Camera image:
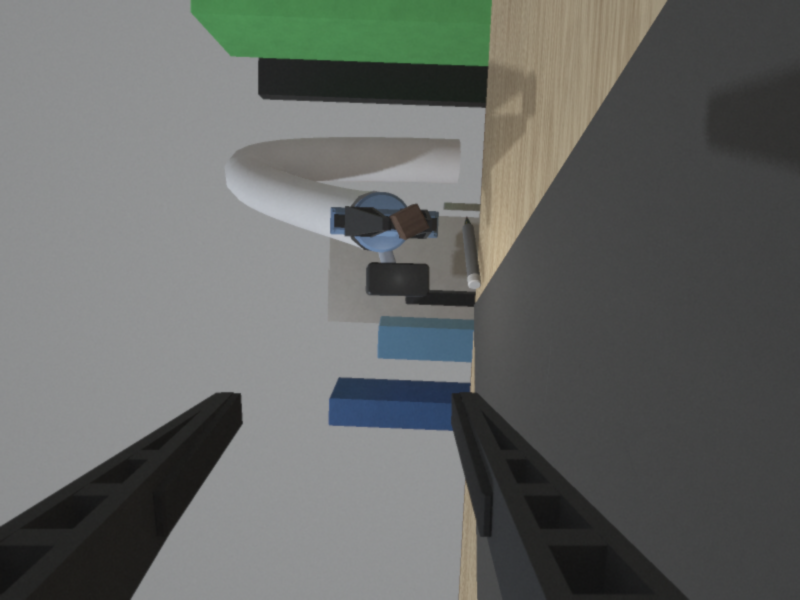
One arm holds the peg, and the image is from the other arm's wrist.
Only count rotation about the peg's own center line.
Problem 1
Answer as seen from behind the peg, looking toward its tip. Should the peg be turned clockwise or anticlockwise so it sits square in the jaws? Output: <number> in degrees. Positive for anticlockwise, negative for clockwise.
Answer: 30
